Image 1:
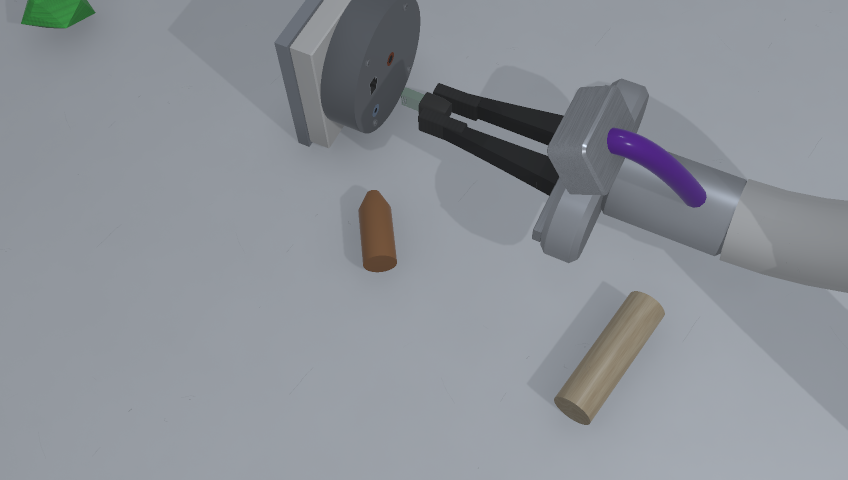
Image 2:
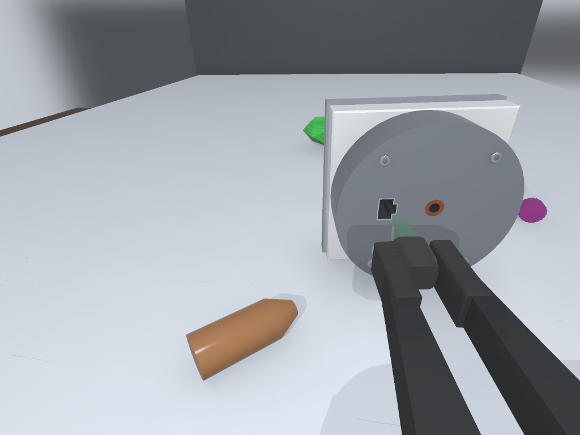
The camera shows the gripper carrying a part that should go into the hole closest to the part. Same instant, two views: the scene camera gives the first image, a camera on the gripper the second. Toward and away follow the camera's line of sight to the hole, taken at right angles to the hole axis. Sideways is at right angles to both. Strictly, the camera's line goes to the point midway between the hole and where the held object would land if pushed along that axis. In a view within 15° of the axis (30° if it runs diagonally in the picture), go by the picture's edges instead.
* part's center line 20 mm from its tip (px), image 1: (429, 106)
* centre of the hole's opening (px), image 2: (385, 209)
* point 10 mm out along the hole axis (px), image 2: (390, 218)
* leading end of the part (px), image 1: (403, 95)
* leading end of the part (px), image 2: (398, 230)
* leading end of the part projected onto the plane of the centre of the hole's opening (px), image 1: (372, 84)
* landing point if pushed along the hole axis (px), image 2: (385, 206)
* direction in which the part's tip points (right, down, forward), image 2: [0.02, -0.51, 0.86]
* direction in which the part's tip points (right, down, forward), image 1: [-0.89, -0.39, 0.25]
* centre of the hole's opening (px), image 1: (372, 86)

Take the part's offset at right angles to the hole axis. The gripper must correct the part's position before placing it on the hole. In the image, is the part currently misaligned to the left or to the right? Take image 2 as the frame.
To the right

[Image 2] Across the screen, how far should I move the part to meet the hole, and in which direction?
0.8 mm to the left

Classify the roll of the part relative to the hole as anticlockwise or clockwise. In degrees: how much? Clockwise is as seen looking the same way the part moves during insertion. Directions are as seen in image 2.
0 degrees
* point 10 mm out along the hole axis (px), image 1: (385, 90)

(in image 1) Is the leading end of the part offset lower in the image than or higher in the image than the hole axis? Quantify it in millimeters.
1.0 mm higher

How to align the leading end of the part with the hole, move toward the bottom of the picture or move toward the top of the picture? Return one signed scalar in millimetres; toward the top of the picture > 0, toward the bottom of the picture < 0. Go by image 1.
-1.0
